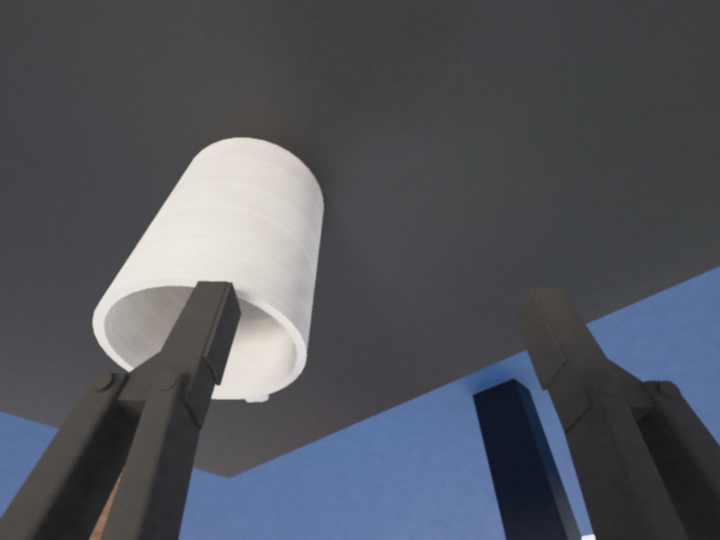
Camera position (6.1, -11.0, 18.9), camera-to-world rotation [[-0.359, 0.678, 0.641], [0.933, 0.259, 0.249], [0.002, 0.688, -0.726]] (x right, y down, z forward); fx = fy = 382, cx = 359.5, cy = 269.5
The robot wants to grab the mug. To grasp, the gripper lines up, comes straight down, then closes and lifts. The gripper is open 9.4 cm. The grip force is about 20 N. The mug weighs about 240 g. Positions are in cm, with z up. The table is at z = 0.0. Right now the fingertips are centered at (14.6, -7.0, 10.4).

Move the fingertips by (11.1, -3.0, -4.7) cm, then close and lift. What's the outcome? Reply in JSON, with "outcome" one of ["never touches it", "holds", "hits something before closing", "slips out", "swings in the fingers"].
{"outcome": "holds"}
